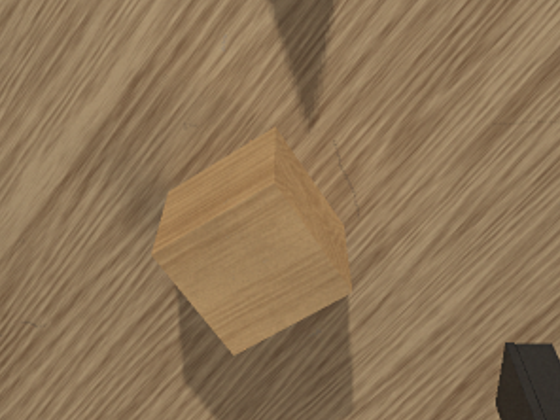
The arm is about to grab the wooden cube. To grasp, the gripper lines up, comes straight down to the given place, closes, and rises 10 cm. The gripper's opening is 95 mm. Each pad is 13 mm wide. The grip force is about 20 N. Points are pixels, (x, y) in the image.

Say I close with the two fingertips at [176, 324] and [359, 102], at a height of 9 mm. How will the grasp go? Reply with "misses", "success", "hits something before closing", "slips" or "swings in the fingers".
success
